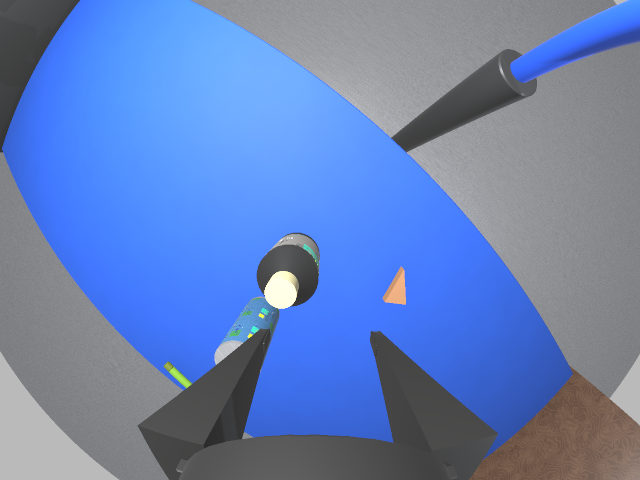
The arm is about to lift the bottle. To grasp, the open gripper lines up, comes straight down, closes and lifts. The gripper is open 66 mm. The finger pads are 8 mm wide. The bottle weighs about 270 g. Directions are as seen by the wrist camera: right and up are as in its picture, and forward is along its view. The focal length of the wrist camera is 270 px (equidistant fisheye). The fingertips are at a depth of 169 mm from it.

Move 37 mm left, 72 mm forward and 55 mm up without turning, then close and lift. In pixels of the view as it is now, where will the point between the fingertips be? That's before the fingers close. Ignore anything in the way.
[278, 248]

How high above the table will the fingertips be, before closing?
130 mm

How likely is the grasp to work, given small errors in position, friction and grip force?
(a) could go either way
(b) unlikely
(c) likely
b

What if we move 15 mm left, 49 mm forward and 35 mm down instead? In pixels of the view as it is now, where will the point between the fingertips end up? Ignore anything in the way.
[302, 353]

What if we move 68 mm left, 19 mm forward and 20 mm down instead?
[231, 347]
